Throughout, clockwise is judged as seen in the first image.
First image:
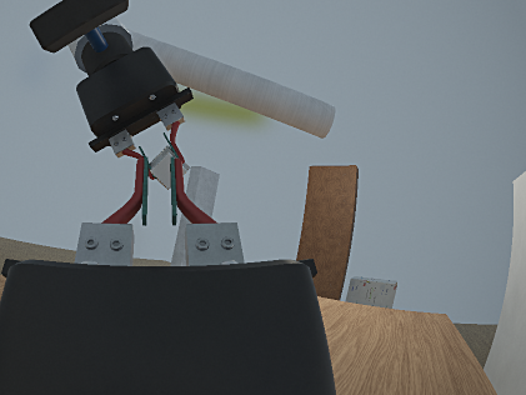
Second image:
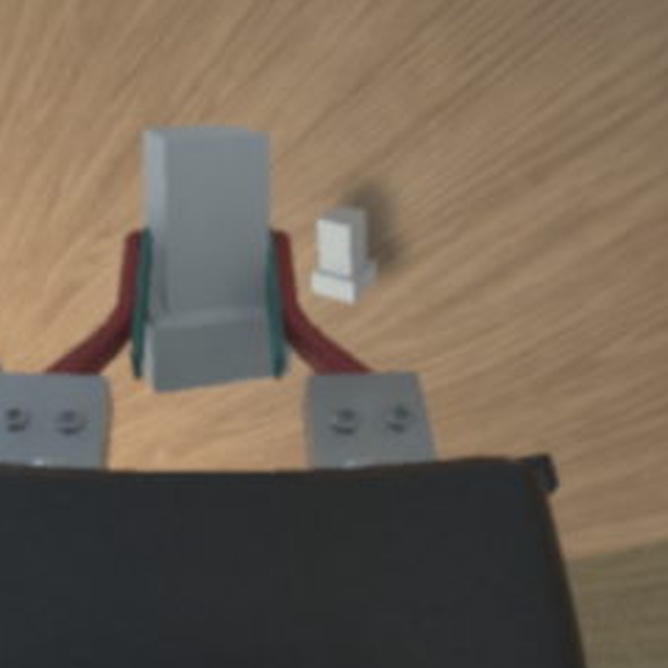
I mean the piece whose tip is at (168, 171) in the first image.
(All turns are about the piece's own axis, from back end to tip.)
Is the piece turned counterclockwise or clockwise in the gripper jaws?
counterclockwise
